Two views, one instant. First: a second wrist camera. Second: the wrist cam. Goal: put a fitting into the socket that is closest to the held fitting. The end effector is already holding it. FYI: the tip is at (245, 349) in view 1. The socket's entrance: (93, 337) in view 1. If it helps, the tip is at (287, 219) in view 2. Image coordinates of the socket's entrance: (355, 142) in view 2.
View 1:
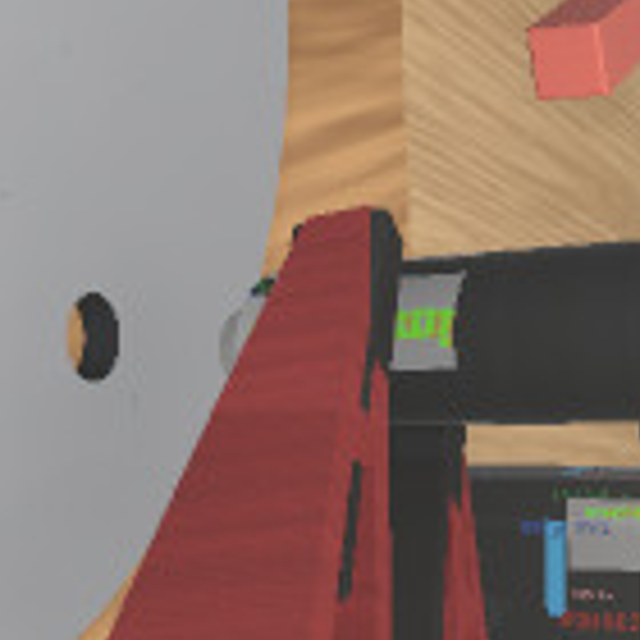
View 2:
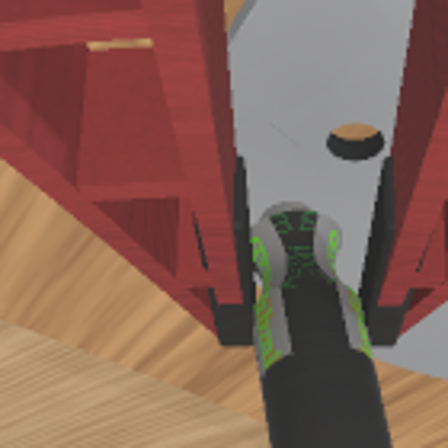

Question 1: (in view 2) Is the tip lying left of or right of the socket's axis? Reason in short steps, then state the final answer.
Tip at (287, 219), socket at (355, 142)
Gap along the axis ≈ 10.1 mm
Pushed straight in, it lands at (287, 169)
Its miss has a component of 69.4 px left
Scale that way ≈ 6.63 px/mm
Offset = 69.4 / 6.63 = 10.5 mm
Answer: Left

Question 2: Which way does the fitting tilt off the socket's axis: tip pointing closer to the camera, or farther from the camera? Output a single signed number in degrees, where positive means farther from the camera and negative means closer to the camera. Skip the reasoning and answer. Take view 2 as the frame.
+4

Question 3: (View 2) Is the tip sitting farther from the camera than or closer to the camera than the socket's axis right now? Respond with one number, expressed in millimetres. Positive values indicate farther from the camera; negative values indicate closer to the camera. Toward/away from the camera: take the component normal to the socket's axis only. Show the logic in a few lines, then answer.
View 2: tip at (287, 219), socket at (355, 142)
View 1: tip at (245, 349), socket at (93, 337)
Let g be the gap along the axis, d the offset away from view 2's camera, and s the offset to the right in view 2
s ≈ -10.5 mm
In view 2 it looks 11.2 mm out along the axis: 0.74 g + 0.67 d + 0.03 s = 11.2
In view 1 it looks 1.4 mm across the axis (down is positive): -0.8 d - 0.6 s = 1.4
Solving: g = 10.0 mm, d = 6.1 mm
Answer: +6.1

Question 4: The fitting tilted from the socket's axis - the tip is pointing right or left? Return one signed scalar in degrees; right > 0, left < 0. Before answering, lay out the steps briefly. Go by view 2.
Tip at (287, 219)
30 mm back along its center line: (319, 382)
If it were straight, that would be at (287, 392)
The difference has a component of 31.8 px right
At about 7.44 px/mm, that's 31.8 / 7.44 = 4.3 mm
Its rear end leans asin(4.3 / 30) = 8° that way, so its tip points left
Answer: -8
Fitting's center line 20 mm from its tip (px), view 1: (410, 342)
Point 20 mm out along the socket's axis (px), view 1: (270, 335)
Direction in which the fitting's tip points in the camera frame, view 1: [-0.89, 0.05, 0.46]
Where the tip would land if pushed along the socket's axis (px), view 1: (163, 350)
